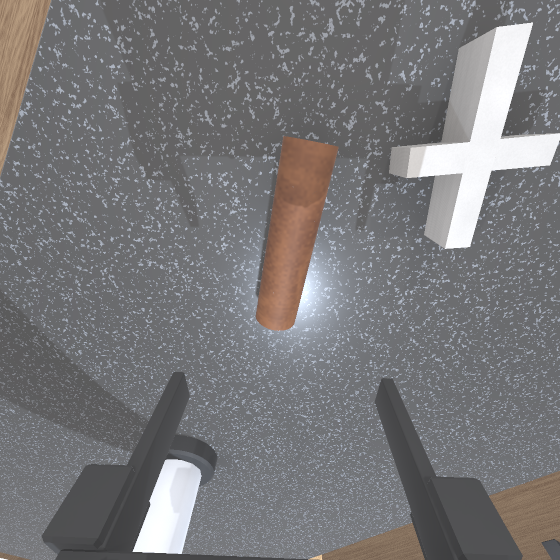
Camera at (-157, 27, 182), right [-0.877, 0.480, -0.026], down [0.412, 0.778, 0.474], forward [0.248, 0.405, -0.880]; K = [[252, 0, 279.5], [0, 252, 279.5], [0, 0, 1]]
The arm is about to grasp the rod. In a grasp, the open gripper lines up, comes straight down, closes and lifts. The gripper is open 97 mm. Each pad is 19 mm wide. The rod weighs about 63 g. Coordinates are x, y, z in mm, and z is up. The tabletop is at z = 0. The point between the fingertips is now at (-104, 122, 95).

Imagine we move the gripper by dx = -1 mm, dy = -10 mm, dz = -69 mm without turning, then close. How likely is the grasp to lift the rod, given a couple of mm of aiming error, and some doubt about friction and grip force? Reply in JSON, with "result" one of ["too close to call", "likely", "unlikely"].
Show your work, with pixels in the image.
Open fingertips: (212, 297) and (344, 300)
Their height above the table: 26 mm
Way in: clear.
The fingers overlap it by 6 mm from their tips.
They meet a corner or a slope.
That's too steep for friction to hold.
Answer: {"result": "unlikely"}
